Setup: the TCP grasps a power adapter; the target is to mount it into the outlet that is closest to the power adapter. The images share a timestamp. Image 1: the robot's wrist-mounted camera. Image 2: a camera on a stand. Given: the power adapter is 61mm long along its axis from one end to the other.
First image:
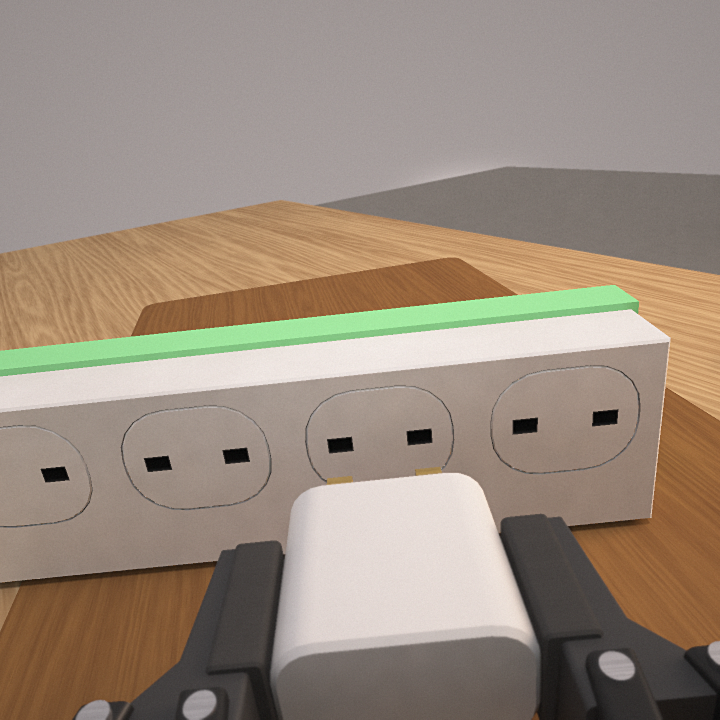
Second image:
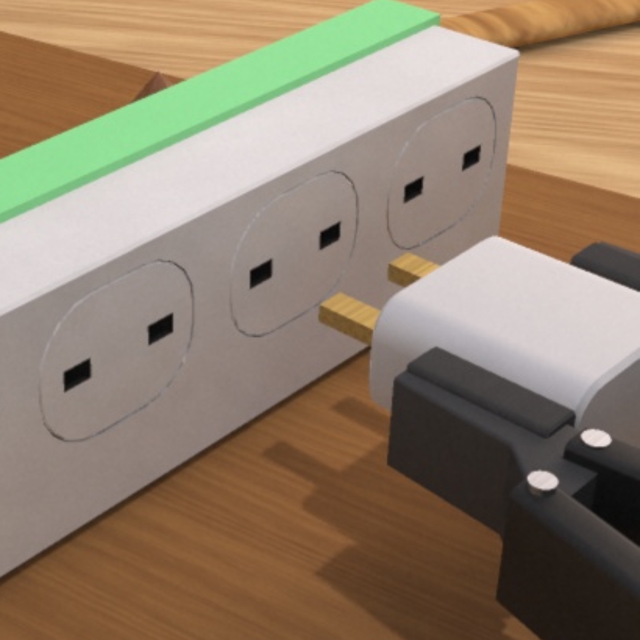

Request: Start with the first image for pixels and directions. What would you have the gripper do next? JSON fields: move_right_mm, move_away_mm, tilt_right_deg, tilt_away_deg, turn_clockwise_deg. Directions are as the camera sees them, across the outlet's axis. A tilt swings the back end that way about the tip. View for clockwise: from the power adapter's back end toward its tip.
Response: {"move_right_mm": -0.1, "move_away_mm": -0.3, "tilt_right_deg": 0, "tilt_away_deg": 0, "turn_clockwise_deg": 0}
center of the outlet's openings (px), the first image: [379, 441]
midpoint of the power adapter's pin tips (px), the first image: [384, 478]
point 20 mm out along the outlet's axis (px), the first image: [384, 483]
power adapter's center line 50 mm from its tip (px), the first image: [402, 642]
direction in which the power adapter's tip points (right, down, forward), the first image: [-0.03, -0.39, 0.92]
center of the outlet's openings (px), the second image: [296, 254]
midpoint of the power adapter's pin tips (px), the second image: [362, 285]
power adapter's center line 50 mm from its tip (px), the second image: [582, 384]
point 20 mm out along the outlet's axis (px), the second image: [372, 289]
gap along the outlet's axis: 17.4 mm
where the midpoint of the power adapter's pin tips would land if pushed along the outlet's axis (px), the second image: [296, 255]
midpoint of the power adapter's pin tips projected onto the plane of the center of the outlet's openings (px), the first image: [380, 441]
